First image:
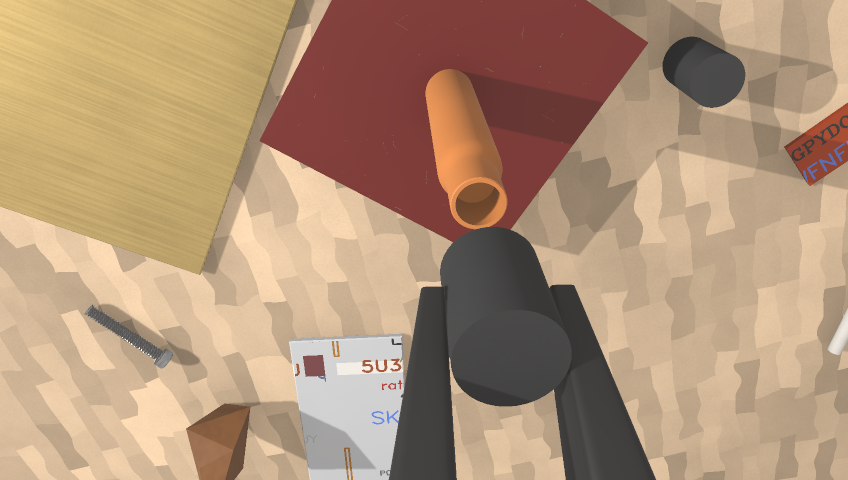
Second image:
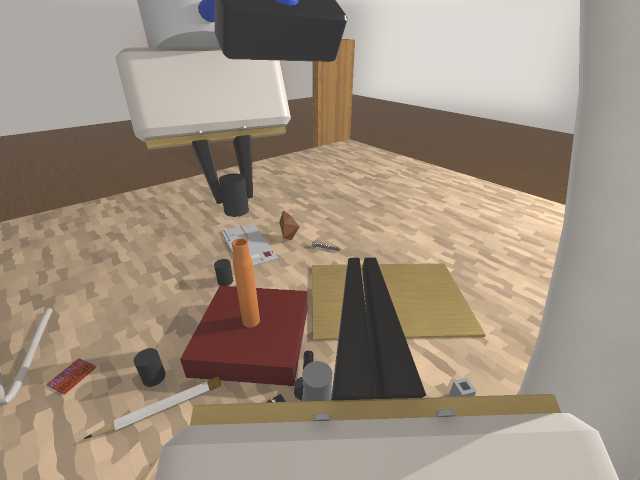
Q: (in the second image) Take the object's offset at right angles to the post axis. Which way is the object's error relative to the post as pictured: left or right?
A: Right

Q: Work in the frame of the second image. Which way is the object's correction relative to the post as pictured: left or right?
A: Left

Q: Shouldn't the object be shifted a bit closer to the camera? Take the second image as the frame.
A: Yes
